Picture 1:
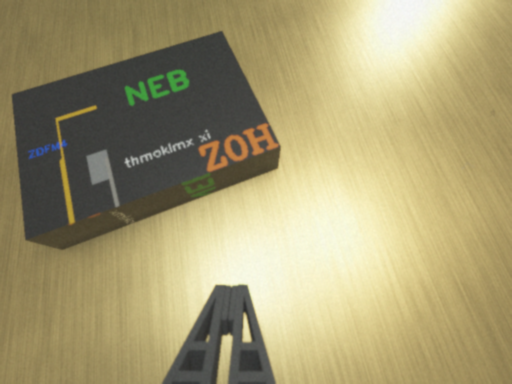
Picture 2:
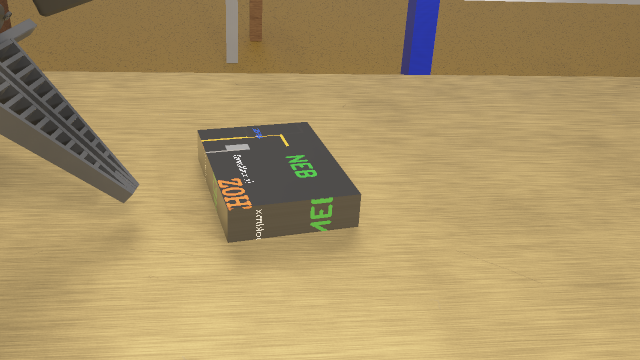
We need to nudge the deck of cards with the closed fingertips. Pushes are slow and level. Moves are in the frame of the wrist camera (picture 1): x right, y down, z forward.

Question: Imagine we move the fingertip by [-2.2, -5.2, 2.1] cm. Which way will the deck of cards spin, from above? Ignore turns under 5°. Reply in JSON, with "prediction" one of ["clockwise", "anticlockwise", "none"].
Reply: {"prediction": "anticlockwise"}
